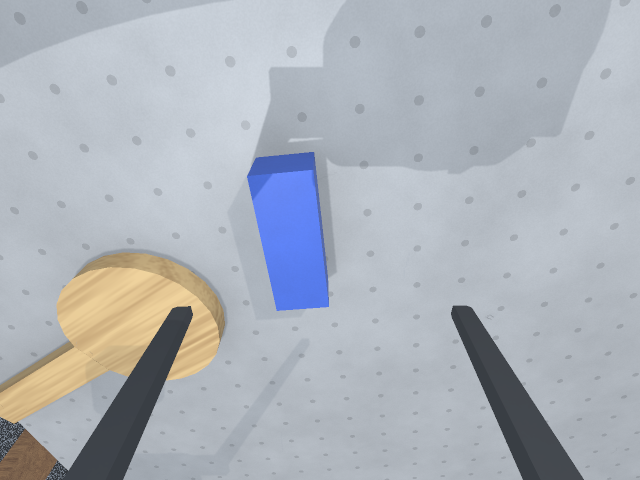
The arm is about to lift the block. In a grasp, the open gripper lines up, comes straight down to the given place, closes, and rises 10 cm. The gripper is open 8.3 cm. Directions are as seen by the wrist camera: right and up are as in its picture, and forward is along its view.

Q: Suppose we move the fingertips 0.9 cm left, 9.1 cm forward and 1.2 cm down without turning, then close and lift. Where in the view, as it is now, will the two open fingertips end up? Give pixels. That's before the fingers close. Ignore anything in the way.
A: (235, 299) and (377, 298)

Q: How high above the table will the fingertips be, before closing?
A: 0.6 cm

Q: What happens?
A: The fingers miss it, and close on air.
